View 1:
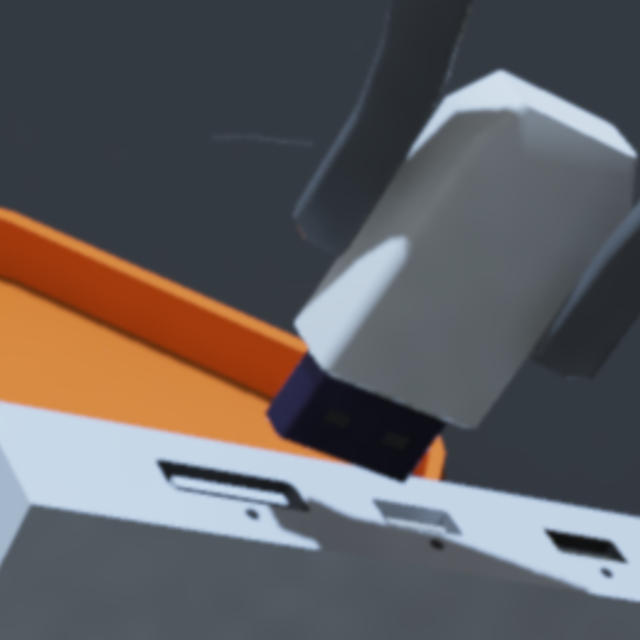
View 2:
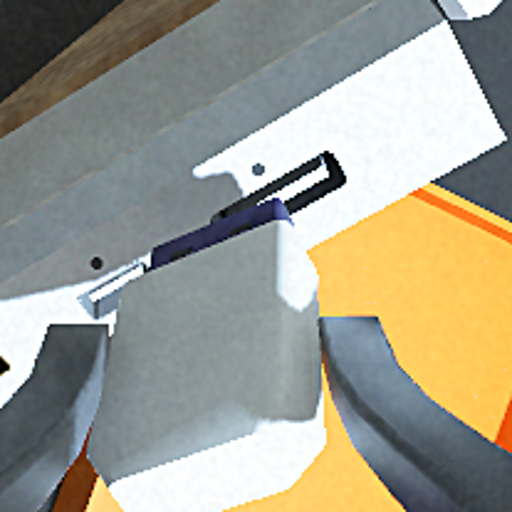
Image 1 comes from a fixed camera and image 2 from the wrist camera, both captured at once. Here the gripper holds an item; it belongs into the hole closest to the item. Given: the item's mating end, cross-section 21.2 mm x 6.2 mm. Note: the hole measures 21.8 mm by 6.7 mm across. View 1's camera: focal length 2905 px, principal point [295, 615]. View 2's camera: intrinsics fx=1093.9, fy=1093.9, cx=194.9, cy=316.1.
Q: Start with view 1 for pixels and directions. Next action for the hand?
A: Swing the item's rear end 5 degrees left and 5 degrees closer to the camera, pivoting on its tip. Twist it 4 degrees counterclockwise, as seen from its rear end. Shift the item 0.0090 m left and 0.0022 m closer to the camera. Then push it straight in.
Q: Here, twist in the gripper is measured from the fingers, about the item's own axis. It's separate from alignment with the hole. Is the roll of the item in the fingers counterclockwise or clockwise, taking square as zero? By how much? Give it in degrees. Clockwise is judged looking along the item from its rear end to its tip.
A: Counterclockwise, 26 degrees
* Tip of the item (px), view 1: [335, 449]
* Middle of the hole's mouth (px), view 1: [233, 485]
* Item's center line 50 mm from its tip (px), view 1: [559, 126]
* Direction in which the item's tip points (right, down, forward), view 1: [-0.53, 0.75, 0.39]
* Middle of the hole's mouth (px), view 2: [278, 200]
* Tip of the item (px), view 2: [222, 238]
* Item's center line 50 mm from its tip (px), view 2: [201, 474]
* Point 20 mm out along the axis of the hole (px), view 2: [292, 261]
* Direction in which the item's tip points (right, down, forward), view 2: [0.06, -0.57, 0.82]
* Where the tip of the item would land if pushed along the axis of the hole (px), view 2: [218, 208]
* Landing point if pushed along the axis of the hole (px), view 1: [299, 513]
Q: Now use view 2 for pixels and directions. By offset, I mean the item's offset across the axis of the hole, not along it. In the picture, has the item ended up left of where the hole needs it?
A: Yes
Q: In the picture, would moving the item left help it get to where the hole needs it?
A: No
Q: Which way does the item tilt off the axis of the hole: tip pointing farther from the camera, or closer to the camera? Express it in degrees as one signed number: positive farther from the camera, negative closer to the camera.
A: -3
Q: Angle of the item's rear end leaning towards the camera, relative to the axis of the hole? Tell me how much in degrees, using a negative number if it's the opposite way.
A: -3
